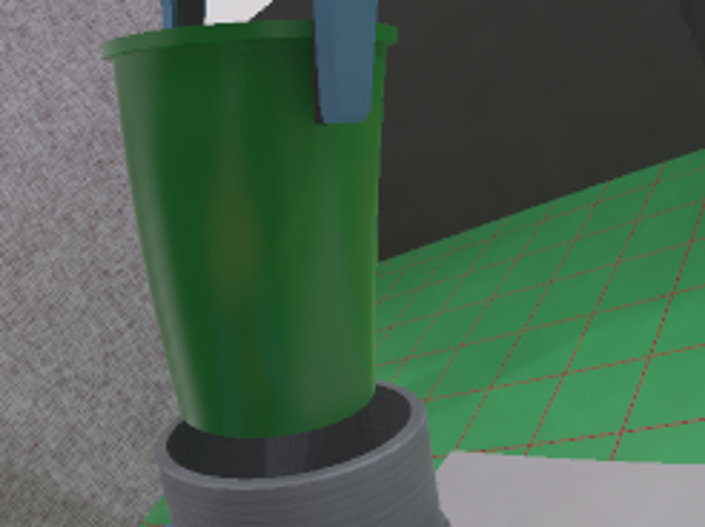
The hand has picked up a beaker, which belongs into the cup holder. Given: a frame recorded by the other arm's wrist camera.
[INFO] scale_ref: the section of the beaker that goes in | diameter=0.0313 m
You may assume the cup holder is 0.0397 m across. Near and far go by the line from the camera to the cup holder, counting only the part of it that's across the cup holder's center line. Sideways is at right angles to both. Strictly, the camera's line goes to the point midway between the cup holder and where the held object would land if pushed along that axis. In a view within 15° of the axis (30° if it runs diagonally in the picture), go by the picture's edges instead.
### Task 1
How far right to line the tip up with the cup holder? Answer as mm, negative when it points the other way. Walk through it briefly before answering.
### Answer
Tip at x=276, y=394, cup holder at x=287, y=422
Gap along the axis ≈ 4.6 mm
Pushed straight in, it lands at x=281, y=422
Its miss has a component of 5.7 px left
Scale that way ≈ 6.23 px/mm
Offset = 5.7 / 6.23 = 0.9 mm
Final answer: 0.9
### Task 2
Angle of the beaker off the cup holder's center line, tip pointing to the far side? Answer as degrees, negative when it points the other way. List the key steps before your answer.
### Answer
If it were straight, the beaker would be seen about 72° from end-on
It's seen about 68° from end-on
Its rear end leans 72 - 68 = 4° to the near side, so its tip points to the far side
Final answer: 4
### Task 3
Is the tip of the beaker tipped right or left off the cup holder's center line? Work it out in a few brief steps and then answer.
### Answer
Tip at x=276, y=394
50 mm back along its center line: x=249, y=62
If it were straight, that would be at x=237, y=65
The difference has a component of 12.8 px right
At about 6.75 px/mm, that's 12.8 / 6.75 = 1.9 mm
Its rear end leans asin(1.9 / 50) = 2° that way, so its tip points left
Final answer: left
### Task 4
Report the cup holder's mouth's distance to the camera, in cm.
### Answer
12.2 cm
